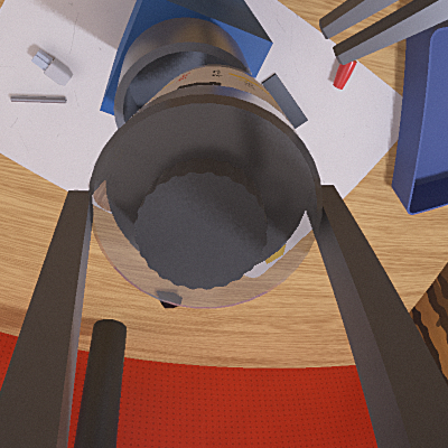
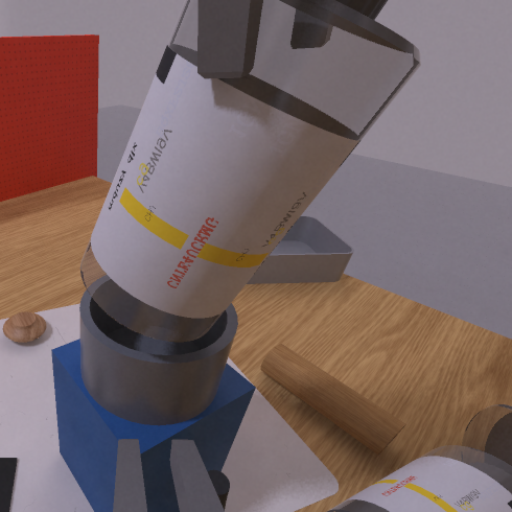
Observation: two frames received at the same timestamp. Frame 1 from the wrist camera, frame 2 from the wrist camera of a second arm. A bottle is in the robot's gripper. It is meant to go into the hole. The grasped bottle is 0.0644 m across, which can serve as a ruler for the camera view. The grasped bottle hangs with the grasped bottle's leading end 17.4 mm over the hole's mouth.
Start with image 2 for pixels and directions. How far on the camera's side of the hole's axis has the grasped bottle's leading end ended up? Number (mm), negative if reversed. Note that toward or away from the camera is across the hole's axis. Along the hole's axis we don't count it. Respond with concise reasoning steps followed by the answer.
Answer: Image 2: leading end at (146, 289), hole at (157, 307)
Image 1: leading end at (214, 129), hole at (187, 111)
Let g be the gap along the axis, d the offset away from image 2's camera, and s the offset to the right in image 2
s ≈ -6.0 mm
In image 2 it looks 7.2 mm out along the axis: 0.8 g + 0.6 d + 0.01 s = 7.2
In image 1 it looks 12.6 mm across the axis (right is positive): -0.94 d - 0.34 s = 12.6
Solving: g = 17.5 mm, d = -11.2 mm
So: 11.2
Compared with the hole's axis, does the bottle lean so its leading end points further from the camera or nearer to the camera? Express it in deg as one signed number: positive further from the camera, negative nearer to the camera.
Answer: 1
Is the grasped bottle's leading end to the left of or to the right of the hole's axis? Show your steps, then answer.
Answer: Leading end at (146, 289), hole at (157, 307)
Gap along the axis ≈ 17.4 mm
Pushed straight in, it lands at (143, 319)
Its miss has a component of 12.3 px to the left
Scale that way ≈ 2.07 px/mm
Offset = 12.3 / 2.07 = 5.9 mm
So: left
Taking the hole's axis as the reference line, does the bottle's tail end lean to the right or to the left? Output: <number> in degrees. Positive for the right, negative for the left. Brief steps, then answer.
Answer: Leading end at (146, 289)
50 mm back along its center line: (204, 190)
If it were straight, that would be at (159, 178)
The difference has a component of 46.0 px to the right
At about 2.77 px/mm, that's 46.0 / 2.77 = 16.6 mm
Its tail end leans asin(16.6 / 50) = 19° that way, so its leading end points to the left
So: 19
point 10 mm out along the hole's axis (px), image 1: (188, 121)
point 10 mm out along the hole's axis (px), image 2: (159, 290)
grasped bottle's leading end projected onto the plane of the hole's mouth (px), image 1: (211, 112)
